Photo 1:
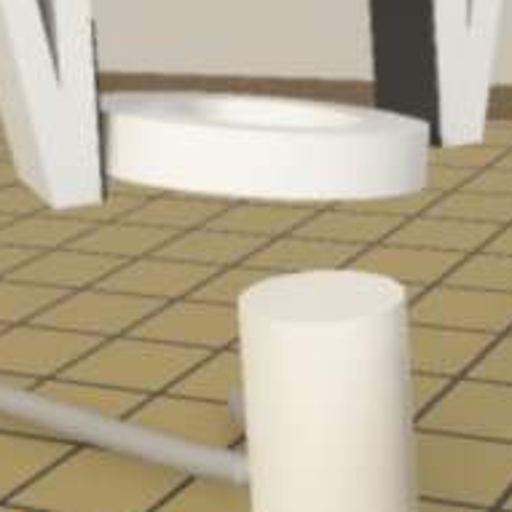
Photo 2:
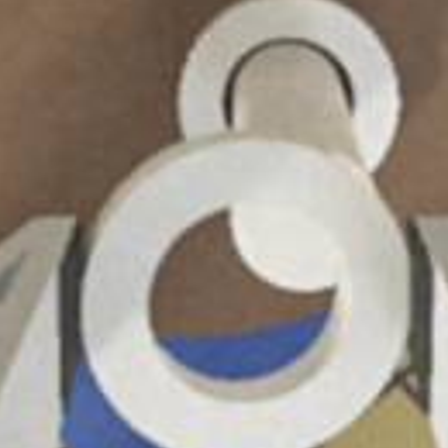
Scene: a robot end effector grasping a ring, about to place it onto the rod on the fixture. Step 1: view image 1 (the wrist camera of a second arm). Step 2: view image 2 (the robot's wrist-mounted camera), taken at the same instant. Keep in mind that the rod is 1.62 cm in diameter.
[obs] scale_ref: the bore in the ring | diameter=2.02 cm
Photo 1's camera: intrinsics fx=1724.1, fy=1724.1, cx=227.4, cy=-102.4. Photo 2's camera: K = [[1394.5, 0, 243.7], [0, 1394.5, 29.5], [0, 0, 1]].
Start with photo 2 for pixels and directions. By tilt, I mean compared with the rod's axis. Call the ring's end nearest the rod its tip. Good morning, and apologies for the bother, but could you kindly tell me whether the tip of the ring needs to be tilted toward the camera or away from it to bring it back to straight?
Toward
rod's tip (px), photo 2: (306, 219)

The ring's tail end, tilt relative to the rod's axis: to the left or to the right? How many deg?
right, 10 deg

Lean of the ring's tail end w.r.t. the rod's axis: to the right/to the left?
right
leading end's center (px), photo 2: (240, 286)
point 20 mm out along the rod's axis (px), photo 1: (308, 93)
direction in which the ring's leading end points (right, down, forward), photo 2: [-0.17, -0.13, 0.98]
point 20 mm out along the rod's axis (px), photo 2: (316, 284)
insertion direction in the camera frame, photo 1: [0.07, 0.99, 0.08]
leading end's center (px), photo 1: (251, 172)
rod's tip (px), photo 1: (321, 295)
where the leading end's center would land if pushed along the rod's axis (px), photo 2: (240, 241)

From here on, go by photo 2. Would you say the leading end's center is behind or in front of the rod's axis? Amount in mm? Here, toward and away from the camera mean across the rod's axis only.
behind, 1.9 mm

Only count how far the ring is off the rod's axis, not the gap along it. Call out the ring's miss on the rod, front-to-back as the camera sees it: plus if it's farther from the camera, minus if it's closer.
+1.9 mm

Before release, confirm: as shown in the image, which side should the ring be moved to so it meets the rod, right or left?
Right
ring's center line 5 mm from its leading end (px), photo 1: (255, 119)
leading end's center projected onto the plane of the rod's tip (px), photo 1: (261, 316)
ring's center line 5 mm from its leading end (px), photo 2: (249, 302)
